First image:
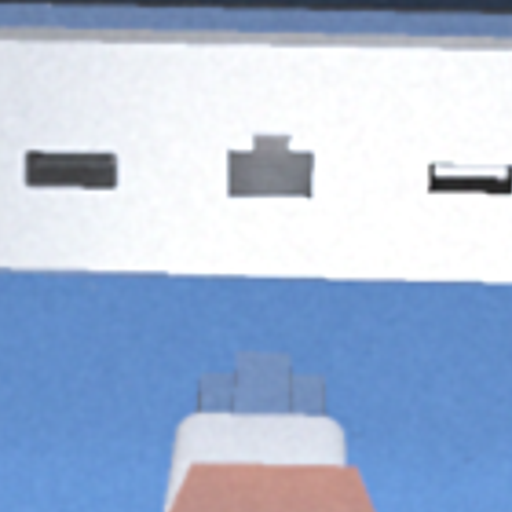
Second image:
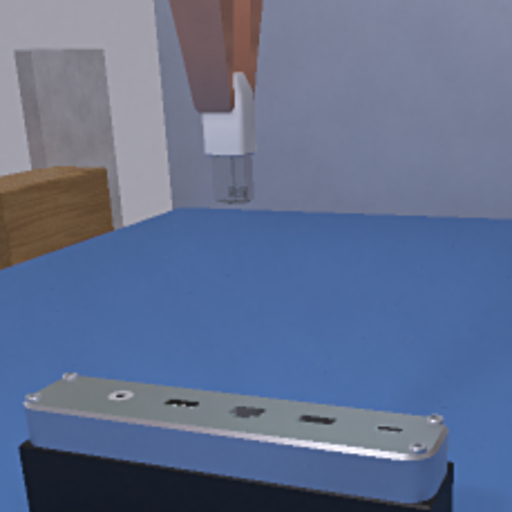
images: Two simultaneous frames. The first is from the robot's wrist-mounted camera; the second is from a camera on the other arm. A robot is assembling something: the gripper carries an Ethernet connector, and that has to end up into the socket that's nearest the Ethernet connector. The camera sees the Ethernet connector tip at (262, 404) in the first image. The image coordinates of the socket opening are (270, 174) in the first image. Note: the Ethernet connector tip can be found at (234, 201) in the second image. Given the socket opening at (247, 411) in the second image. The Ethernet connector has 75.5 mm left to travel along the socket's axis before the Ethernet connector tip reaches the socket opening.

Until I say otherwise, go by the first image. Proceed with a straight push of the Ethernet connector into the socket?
Yes. It's lined up and straight, so slide it straight in.
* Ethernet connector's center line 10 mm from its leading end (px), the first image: (260, 451)
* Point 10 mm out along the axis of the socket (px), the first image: (270, 196)
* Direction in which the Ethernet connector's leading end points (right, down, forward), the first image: [0.02, -0.37, 0.93]
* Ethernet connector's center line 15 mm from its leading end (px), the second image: (231, 154)
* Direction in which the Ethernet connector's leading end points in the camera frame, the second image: [0.02, 0.93, 0.37]
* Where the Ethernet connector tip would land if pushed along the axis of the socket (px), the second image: (247, 411)
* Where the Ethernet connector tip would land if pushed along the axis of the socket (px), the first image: (271, 174)
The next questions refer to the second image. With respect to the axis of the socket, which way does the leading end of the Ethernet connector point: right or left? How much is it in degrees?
0°
